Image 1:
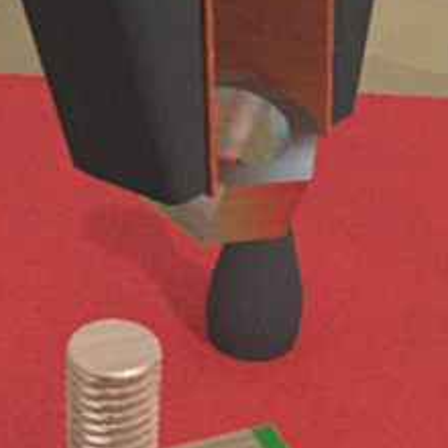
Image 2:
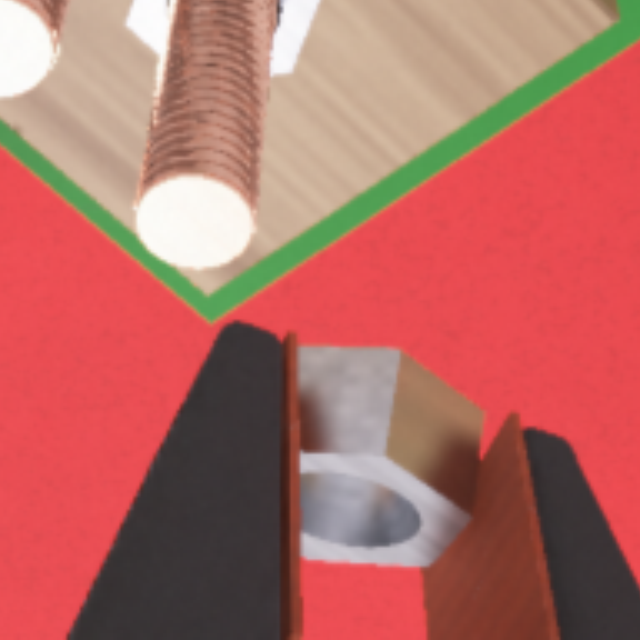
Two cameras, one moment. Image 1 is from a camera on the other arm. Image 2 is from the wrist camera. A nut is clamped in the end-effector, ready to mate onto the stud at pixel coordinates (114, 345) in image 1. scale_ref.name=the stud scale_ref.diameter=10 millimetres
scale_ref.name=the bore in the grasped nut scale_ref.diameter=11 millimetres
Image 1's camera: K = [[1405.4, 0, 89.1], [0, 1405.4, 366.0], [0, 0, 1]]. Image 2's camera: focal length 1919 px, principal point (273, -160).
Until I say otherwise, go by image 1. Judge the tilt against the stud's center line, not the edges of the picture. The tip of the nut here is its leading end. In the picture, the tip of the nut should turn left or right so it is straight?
right
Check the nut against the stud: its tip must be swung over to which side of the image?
Right
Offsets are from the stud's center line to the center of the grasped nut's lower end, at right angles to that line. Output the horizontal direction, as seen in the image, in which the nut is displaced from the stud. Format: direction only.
right
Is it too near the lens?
No
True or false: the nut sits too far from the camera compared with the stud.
True
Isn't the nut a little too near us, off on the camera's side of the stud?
No
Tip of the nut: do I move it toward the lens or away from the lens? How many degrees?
Toward the lens, 12°
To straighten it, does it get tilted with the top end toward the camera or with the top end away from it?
Top away
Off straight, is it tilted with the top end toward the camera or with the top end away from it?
Top toward
